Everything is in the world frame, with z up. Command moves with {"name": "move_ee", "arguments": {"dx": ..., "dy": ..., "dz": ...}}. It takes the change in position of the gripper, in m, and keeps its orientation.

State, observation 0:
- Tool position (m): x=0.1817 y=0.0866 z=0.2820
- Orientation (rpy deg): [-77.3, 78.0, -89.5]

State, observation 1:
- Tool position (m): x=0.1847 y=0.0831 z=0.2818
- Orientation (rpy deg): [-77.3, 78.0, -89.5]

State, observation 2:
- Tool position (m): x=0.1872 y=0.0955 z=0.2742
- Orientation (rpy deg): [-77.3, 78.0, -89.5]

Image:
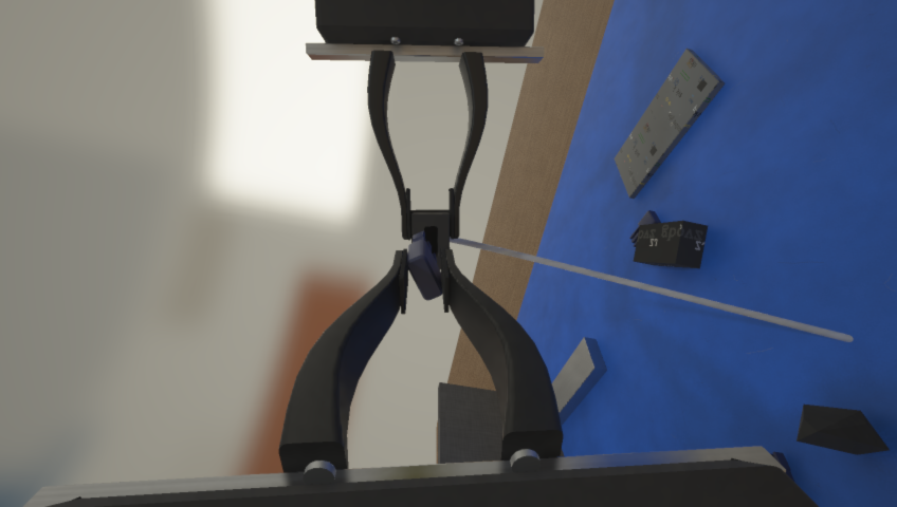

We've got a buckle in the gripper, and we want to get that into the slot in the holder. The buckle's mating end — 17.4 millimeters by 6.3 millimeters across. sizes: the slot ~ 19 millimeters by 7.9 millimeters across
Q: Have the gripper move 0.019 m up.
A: {"name": "move_ee", "arguments": {"dx": 0.0000, "dy": 0.0000, "dz": 0.0190}}
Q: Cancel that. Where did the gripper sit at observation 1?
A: x=0.1847 y=0.0831 z=0.2818
